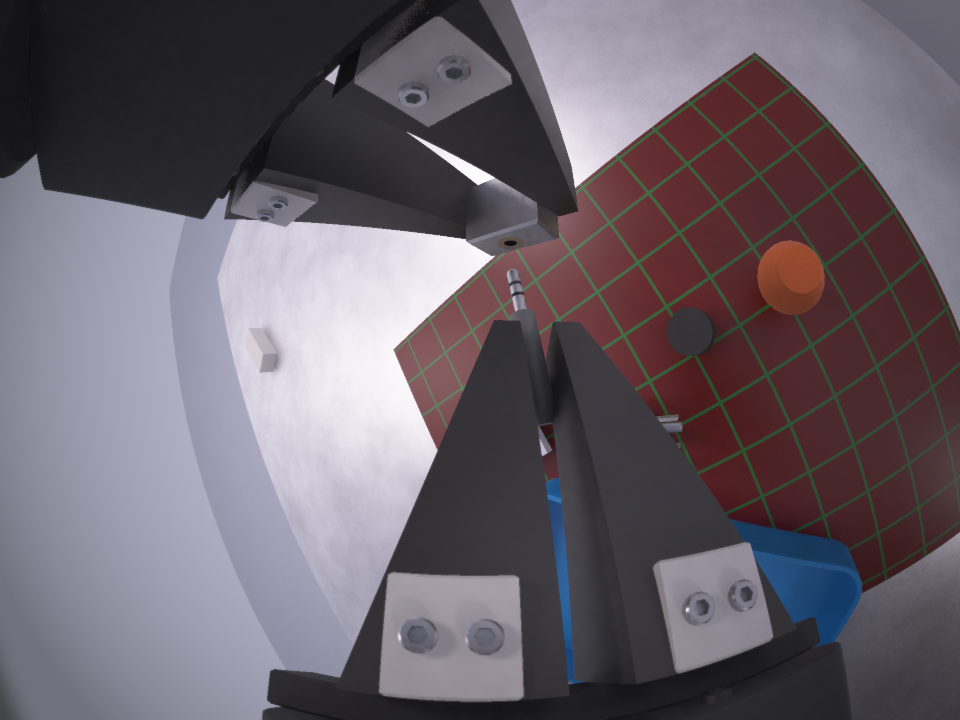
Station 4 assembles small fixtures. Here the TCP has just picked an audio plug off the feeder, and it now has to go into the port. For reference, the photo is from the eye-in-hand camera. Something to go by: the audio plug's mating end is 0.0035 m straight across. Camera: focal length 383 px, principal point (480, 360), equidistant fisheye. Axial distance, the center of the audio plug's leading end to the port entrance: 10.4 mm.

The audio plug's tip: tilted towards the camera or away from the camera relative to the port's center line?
Away
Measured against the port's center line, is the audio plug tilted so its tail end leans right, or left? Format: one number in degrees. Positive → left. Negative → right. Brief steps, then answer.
Tip at (512, 271)
30 mm back along its center line: (533, 369)
If it were straight, that would be at (513, 373)
The difference has a component of 20.1 px right
At about 3.7 px/mm, that's 20.1 / 3.7 = 5.4 mm
Its tail end leans asin(5.4 / 30) = 10° that way, so its tip points left
Answer: -10
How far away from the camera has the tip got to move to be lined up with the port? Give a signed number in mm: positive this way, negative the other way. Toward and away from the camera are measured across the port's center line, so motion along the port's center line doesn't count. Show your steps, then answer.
Tip at (512, 271), port at (510, 243)
Gap along the axis ≈ 10.4 mm
Pushed straight in, it lands at (511, 239)
Its miss has a component of 3.8 px towards the camera
Scale that way ≈ 1.43 px/mm
Offset = 3.8 / 1.43 = 2.7 mm
Answer: 2.7
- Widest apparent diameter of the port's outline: 13 px
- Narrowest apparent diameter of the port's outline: 6 px
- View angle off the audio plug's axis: 61°
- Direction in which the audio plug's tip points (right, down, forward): [-0.16, -0.94, 0.29]
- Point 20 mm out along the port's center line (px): (511, 304)
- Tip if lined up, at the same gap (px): (511, 274)
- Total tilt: 13°
